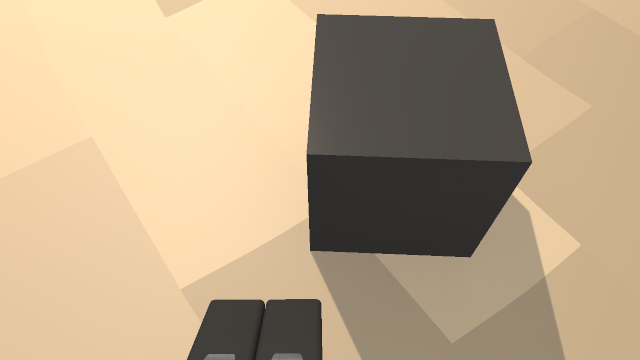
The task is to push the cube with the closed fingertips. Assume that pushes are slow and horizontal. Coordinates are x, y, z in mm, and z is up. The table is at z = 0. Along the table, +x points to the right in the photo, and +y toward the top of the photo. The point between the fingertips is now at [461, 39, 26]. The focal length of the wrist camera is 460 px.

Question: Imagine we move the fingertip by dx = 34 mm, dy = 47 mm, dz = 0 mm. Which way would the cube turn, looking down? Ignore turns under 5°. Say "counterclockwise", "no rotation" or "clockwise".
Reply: no rotation
